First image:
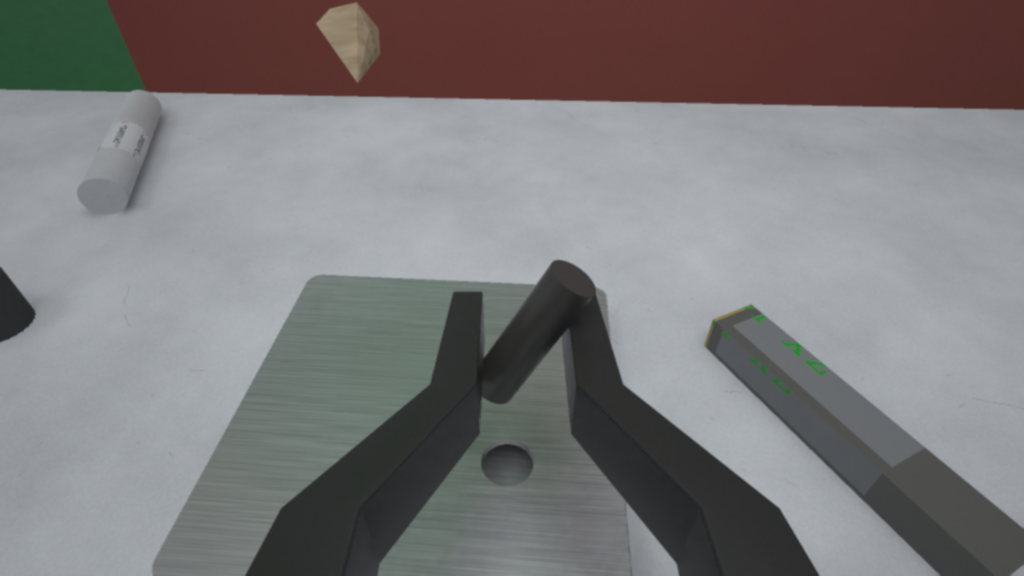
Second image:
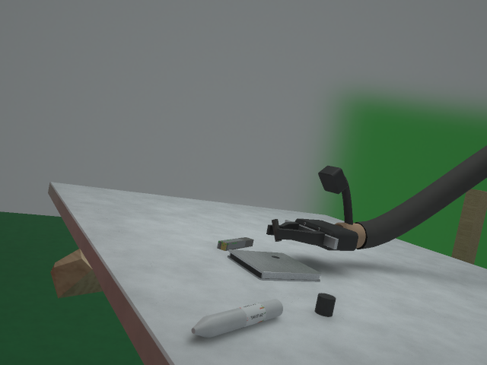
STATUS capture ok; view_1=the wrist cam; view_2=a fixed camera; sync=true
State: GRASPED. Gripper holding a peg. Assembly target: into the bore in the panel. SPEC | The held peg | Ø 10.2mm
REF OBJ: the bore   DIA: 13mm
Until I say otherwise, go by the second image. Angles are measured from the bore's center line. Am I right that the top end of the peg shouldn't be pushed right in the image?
No

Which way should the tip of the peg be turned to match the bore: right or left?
Left

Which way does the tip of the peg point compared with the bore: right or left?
Right

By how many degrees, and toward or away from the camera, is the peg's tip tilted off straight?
20.5 degrees, toward the camera.

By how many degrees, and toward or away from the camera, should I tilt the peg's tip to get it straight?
20.5 degrees, away from the camera.

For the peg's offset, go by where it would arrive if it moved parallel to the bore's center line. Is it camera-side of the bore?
Yes.

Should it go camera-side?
No.
